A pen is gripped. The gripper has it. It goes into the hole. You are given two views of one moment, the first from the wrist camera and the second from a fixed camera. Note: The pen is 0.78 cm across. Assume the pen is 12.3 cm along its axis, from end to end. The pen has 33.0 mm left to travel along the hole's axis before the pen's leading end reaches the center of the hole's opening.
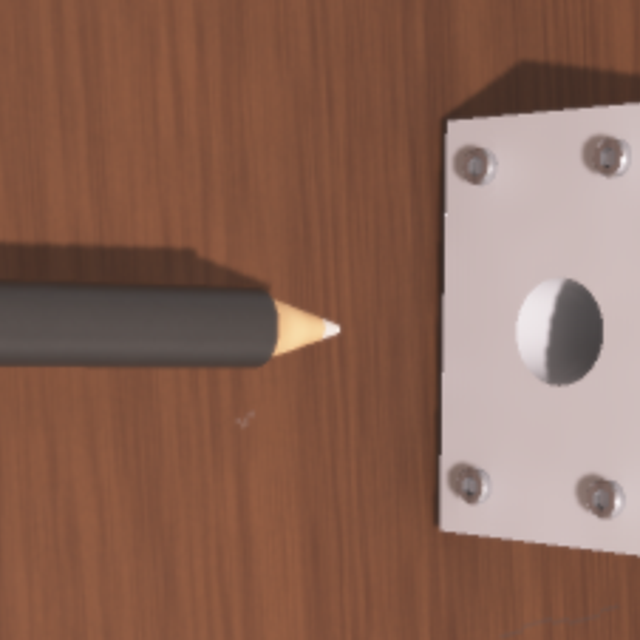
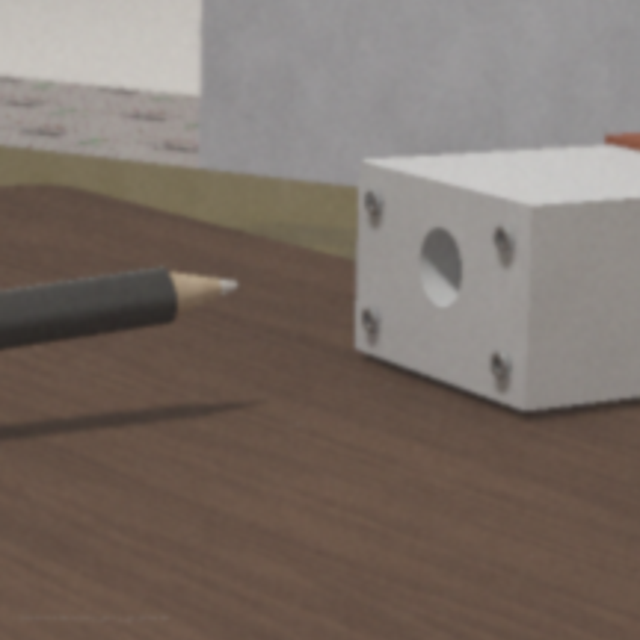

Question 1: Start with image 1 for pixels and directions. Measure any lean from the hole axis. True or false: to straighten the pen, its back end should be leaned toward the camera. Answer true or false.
true

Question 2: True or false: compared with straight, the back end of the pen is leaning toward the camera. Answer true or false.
false
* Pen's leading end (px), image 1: [337, 329]
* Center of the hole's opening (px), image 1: [559, 331]
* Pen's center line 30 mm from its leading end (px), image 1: [84, 324]
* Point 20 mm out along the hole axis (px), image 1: [430, 330]
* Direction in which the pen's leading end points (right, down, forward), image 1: [0.85, 0.01, 0.53]
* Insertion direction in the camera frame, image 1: [0.82, 0.00, 0.58]
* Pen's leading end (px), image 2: [235, 285]
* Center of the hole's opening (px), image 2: [440, 266]
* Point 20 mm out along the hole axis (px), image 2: [318, 277]
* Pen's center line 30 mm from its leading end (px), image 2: [29, 316]
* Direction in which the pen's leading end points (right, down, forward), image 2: [0.81, -0.10, 0.58]
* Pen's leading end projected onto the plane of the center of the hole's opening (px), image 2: [440, 267]
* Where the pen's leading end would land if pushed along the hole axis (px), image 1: [558, 331]
